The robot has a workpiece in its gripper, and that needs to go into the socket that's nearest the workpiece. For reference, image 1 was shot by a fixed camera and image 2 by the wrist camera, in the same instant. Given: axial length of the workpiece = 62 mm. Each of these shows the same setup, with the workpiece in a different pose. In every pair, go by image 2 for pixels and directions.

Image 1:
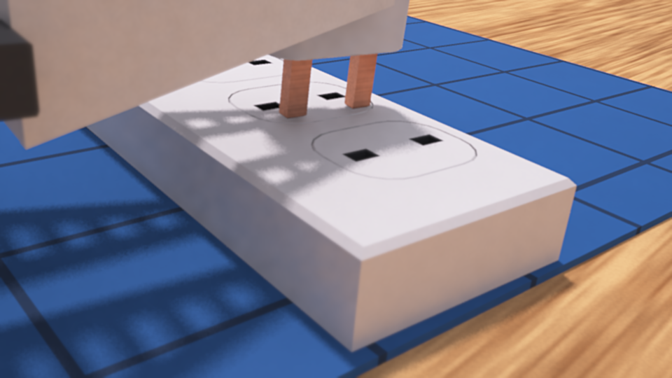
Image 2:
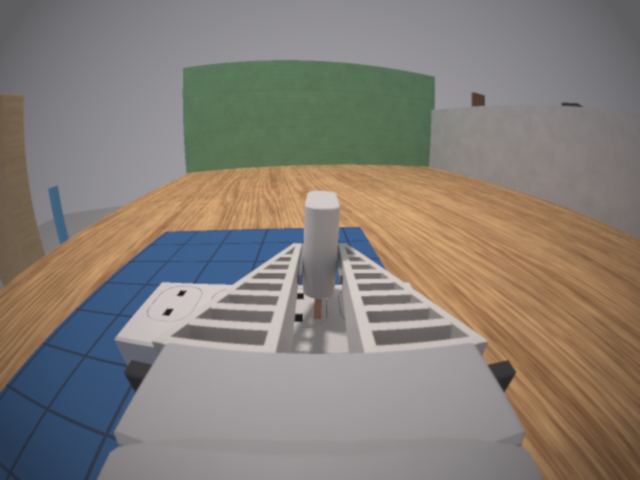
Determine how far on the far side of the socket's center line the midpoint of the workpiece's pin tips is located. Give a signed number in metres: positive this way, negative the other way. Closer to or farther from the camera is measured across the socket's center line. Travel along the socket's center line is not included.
0.0001

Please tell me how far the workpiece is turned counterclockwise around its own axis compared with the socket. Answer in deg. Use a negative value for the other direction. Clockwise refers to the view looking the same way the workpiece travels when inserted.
-2

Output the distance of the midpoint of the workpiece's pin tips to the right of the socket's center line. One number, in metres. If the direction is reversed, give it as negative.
0.0109

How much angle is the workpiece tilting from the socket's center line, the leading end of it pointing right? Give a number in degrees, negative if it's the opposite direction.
-2

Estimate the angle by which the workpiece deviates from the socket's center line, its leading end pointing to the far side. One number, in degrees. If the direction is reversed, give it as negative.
-1
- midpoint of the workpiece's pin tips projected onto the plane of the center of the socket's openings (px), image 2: (317, 305)

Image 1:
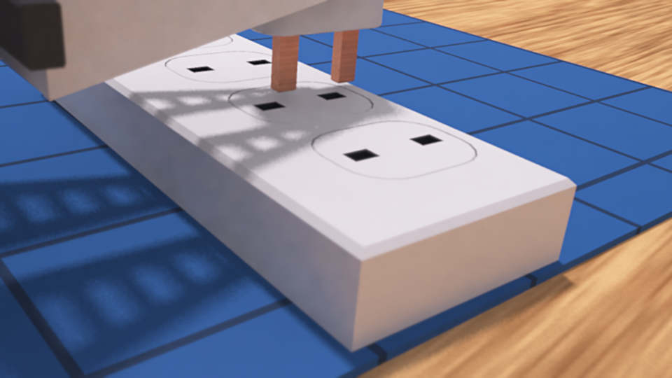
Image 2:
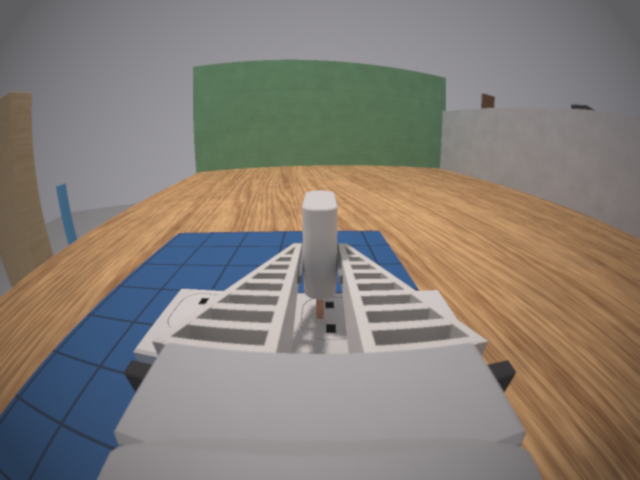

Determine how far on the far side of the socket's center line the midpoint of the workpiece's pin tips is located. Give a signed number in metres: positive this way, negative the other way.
0.0083

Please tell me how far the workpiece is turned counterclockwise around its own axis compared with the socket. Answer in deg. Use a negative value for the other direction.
0

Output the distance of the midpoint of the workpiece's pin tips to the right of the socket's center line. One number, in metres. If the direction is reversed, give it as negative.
-0.0060

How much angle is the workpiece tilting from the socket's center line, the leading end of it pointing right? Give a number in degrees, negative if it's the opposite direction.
0

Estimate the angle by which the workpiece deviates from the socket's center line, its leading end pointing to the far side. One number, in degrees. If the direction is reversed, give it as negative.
0
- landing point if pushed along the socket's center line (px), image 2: (319, 307)

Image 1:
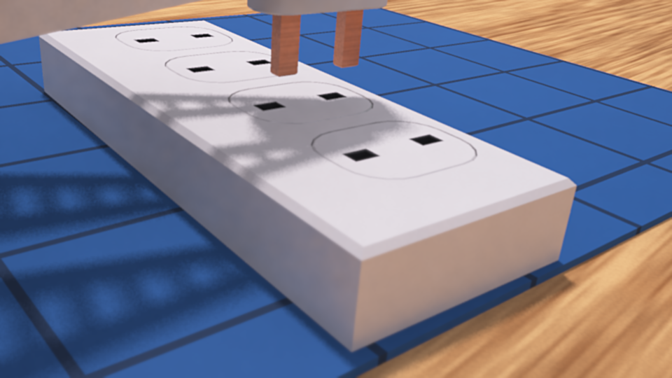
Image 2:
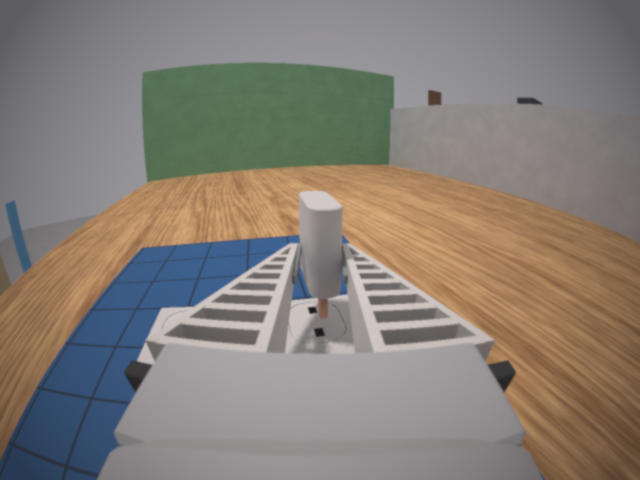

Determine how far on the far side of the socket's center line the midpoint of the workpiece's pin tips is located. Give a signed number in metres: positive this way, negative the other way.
0.0029

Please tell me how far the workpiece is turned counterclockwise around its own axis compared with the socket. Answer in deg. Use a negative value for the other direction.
1

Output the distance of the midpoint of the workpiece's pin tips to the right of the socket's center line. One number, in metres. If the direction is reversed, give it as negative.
0.0018

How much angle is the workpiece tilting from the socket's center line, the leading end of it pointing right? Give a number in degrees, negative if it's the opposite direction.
0

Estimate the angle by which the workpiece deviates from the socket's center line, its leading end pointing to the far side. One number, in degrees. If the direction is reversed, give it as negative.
0
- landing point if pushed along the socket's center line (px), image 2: (318, 317)
